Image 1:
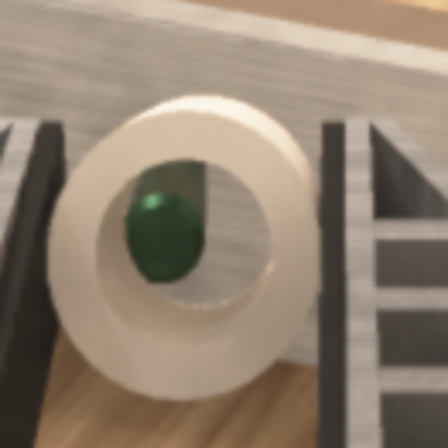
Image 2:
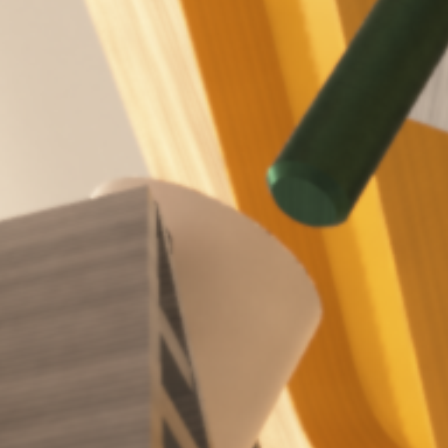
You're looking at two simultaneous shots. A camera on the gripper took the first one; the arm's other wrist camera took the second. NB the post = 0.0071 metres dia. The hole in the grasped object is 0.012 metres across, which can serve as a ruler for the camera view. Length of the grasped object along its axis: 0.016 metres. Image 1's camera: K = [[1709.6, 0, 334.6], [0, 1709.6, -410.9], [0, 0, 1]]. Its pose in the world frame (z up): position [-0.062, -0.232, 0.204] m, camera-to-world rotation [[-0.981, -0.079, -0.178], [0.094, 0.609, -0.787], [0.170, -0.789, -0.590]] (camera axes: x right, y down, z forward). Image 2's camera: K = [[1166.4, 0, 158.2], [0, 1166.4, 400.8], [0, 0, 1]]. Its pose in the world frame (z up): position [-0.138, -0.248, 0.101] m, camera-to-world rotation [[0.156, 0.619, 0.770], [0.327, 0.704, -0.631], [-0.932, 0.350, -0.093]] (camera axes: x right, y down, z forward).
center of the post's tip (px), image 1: [162, 240]
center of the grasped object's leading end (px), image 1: [202, 221]
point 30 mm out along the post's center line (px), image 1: [149, 304]
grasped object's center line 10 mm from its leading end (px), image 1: [191, 239]
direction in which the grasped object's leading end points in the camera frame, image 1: [0.00, 0.23, 0.97]
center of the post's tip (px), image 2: [303, 202]
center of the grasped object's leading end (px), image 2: [205, 261]
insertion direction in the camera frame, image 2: [0.49, -0.79, 0.38]
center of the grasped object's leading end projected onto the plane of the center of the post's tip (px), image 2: [266, 165]
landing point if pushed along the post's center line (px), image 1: [202, 206]
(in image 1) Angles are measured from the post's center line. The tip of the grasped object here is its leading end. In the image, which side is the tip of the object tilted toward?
Right
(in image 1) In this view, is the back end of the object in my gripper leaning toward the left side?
Yes
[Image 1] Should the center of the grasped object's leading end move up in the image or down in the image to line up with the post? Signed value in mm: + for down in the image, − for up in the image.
2.6
